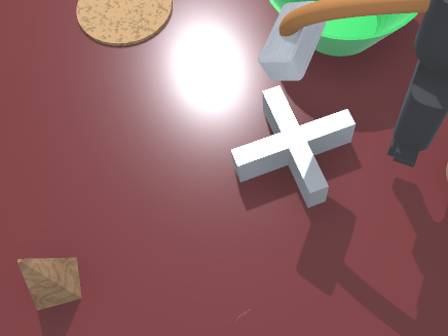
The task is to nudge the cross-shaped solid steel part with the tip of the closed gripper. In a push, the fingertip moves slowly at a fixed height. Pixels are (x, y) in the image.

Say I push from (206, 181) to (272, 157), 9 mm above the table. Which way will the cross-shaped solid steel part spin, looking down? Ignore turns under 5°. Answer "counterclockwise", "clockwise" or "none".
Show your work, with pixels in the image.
In the image, it goes mostly right.
The center of mass is at (293, 145).
The push's line passes through the center of mass.
Pushing right, through the center of mass, slides it with almost no turn.
Answer: none
